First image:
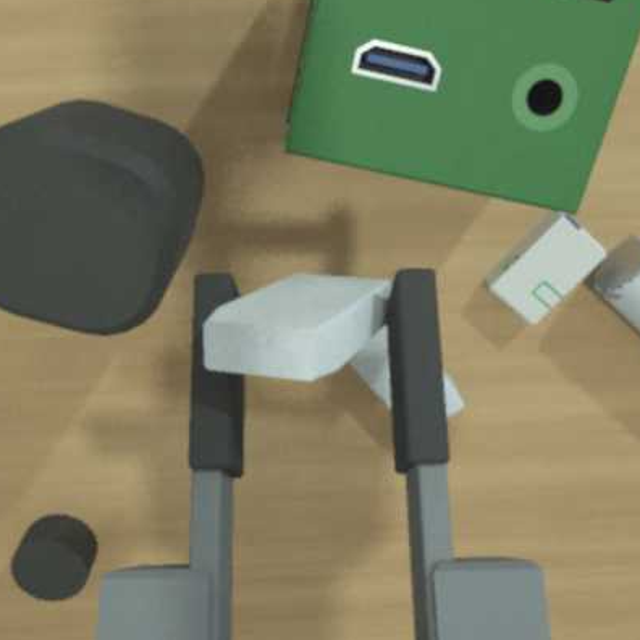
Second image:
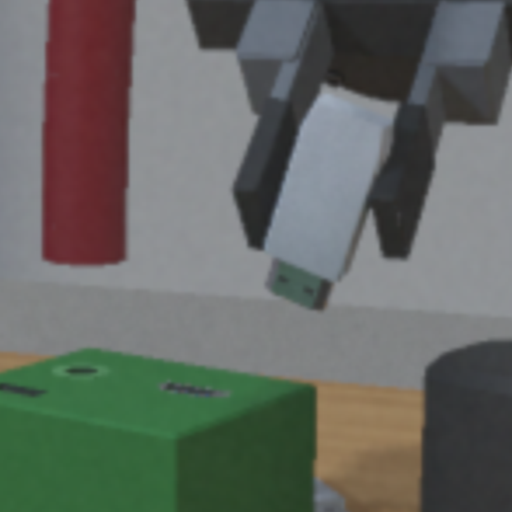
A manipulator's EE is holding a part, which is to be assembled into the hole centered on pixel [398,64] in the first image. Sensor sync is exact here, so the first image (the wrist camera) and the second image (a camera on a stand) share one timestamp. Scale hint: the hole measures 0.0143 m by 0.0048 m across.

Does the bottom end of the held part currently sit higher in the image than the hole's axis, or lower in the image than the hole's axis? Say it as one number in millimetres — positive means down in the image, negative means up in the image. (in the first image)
+38.9

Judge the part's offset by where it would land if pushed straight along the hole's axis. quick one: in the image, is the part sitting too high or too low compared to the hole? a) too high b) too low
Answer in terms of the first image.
b

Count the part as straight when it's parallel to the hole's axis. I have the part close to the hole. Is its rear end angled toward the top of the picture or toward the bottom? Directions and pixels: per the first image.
Top

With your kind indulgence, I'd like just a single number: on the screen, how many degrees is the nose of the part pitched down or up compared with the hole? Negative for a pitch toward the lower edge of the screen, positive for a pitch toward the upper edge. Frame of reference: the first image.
-10°

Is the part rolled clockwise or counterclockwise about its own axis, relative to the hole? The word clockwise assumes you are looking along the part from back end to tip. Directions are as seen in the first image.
counterclockwise
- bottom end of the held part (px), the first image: (354, 288)
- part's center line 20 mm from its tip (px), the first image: (320, 310)
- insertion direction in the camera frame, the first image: [-0.01, -0.35, 0.94]
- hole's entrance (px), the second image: (191, 390)
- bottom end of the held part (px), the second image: (294, 298)
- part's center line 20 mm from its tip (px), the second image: (320, 217)
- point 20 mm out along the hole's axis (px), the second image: (192, 292)
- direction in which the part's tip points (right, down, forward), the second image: [-0.24, 0.86, 0.45]
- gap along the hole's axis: 12.7 mm
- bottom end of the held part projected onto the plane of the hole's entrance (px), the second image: (292, 355)
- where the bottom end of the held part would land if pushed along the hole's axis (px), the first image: (351, 266)

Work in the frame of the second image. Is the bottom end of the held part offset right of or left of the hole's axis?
right

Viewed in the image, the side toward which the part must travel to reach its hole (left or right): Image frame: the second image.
Left

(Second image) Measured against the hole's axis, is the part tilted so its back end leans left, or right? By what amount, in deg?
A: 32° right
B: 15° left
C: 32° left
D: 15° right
D

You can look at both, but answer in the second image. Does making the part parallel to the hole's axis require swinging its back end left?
yes
